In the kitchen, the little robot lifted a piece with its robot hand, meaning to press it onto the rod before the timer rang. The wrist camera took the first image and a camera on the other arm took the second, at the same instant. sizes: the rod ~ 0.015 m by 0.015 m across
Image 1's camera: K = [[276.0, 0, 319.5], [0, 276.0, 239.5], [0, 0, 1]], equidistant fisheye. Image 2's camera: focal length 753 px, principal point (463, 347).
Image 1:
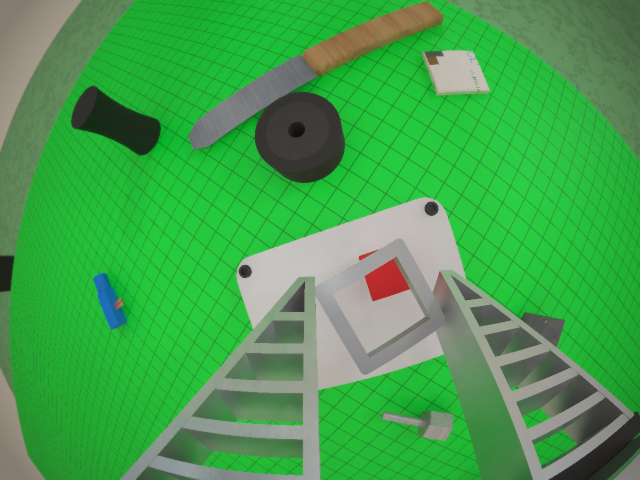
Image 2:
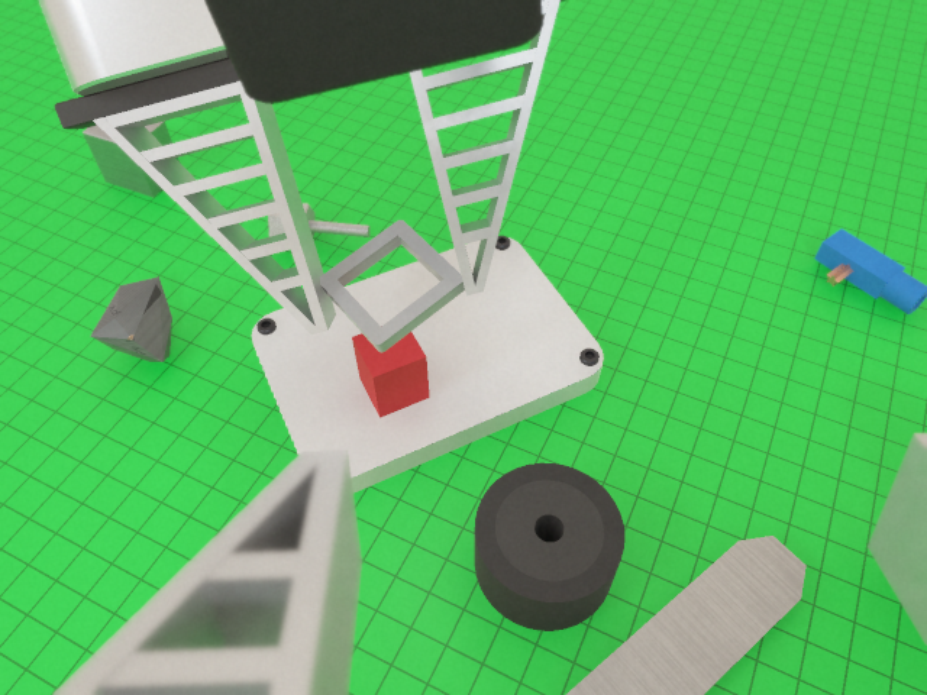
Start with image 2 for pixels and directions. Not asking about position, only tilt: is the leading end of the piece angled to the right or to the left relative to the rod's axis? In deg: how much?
right, 10 degrees
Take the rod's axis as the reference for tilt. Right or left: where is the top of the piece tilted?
left
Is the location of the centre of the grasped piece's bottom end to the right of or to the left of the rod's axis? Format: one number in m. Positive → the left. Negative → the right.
-0.0032
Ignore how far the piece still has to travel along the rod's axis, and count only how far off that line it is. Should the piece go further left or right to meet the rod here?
left
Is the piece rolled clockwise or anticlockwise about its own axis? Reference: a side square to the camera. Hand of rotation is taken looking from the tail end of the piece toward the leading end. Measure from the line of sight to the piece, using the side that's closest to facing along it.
anticlockwise
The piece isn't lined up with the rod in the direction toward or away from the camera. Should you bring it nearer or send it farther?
Nearer
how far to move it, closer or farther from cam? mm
closer, 7.9 mm
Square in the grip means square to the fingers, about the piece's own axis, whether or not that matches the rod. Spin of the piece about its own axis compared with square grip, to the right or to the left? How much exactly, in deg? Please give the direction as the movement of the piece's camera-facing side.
right, 28 degrees
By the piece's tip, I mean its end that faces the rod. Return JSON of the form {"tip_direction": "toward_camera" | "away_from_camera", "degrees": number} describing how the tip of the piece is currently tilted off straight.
{"tip_direction": "away_from_camera", "degrees": 7}
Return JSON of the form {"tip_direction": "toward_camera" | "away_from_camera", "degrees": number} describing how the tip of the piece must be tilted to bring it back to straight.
{"tip_direction": "toward_camera", "degrees": 7}
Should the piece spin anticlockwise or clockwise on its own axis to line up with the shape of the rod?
clockwise
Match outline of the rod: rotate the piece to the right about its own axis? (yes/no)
no
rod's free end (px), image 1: (387, 272)
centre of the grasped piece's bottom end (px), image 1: (380, 306)
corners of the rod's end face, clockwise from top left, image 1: (358, 257), (402, 243), (416, 287), (372, 301)
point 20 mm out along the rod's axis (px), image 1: (394, 280)
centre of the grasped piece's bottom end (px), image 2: (393, 288)
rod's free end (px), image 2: (388, 346)
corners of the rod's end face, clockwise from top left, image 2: (351, 337), (403, 317), (426, 356), (372, 377)
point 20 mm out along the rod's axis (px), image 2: (381, 295)
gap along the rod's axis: 0.0135 m
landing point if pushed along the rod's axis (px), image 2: (397, 322)
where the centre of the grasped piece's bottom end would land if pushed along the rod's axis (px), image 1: (377, 297)
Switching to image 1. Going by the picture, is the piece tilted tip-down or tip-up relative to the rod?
tip-down
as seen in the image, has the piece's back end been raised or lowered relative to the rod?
it's been raised.
